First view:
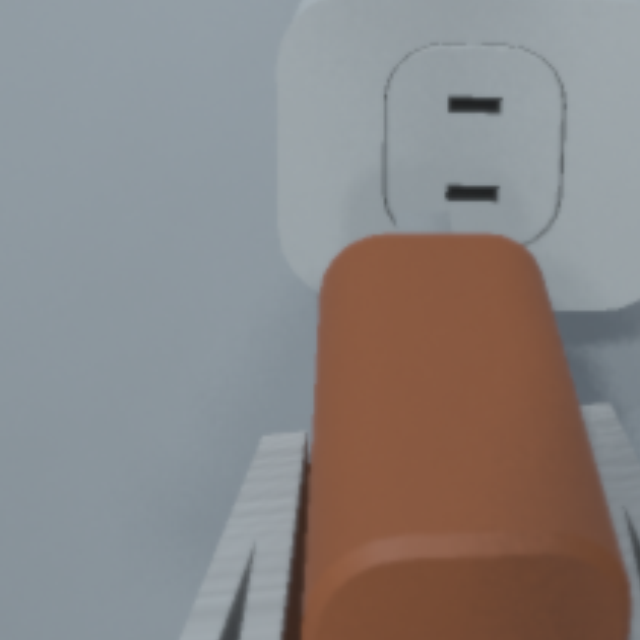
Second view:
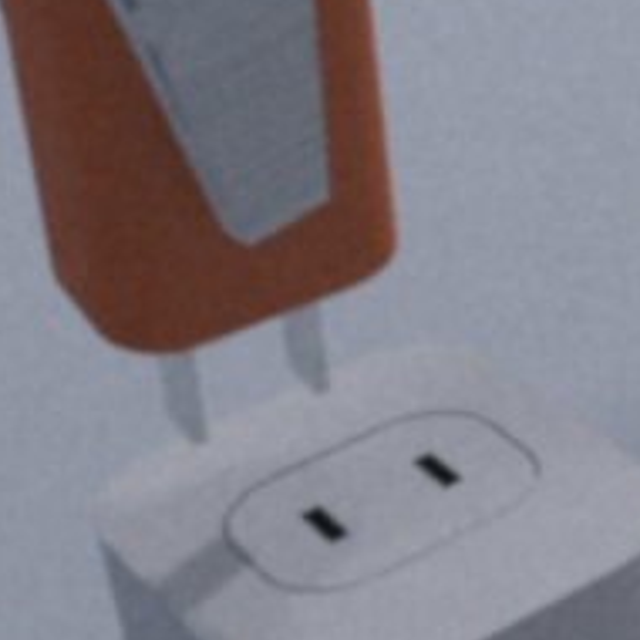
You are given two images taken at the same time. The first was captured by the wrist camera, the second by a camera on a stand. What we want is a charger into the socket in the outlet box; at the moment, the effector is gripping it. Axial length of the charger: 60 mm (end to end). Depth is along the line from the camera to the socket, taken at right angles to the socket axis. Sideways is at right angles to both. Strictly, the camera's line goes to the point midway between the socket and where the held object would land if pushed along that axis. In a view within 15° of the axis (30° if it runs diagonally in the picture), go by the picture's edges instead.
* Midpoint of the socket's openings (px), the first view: (473, 149)
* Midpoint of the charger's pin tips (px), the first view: (419, 263)
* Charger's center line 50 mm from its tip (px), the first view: (454, 603)
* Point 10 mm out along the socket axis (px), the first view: (471, 187)
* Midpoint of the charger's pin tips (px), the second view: (249, 405)
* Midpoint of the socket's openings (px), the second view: (382, 496)
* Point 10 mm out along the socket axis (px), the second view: (364, 413)
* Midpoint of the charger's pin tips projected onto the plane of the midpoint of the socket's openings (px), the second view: (273, 510)
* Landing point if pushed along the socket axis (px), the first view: (426, 209)

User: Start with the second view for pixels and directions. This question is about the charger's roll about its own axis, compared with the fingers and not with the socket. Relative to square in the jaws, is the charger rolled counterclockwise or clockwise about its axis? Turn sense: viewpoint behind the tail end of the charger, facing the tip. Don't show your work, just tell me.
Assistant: Clockwise

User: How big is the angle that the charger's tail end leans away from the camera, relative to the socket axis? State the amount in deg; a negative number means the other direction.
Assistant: -7

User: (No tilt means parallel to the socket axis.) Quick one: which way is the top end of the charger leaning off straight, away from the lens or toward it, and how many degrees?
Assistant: Toward the lens, 7°

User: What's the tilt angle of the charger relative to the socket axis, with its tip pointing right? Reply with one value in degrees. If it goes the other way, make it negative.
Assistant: -3

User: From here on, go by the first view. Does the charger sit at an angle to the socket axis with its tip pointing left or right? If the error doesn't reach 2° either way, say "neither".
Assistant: Left

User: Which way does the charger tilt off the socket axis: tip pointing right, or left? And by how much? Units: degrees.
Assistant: Left, 7°
